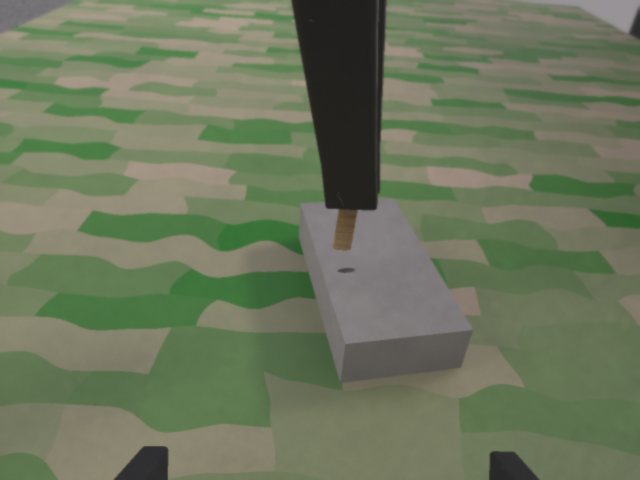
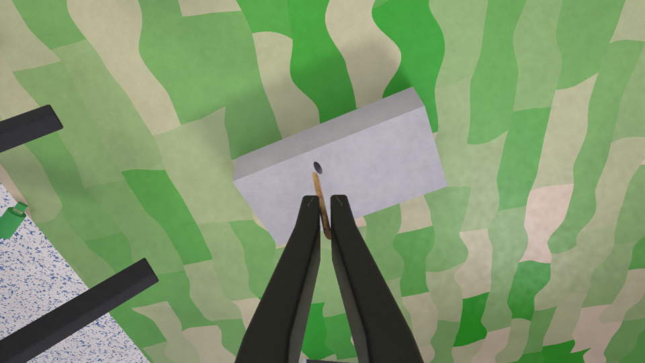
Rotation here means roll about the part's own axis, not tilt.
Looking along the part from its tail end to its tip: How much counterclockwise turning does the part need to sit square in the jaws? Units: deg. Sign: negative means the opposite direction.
-14
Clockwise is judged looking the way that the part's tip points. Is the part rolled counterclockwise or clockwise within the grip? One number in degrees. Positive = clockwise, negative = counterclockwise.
-14
